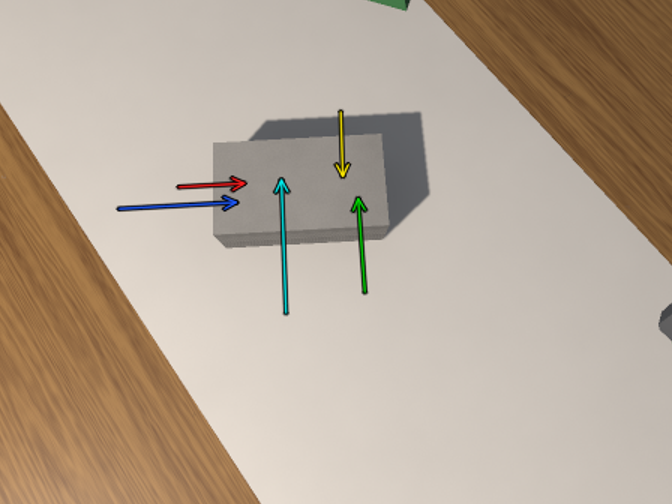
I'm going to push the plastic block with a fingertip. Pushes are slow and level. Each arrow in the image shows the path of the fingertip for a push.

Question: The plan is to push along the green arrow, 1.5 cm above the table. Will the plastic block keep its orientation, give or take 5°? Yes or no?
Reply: No
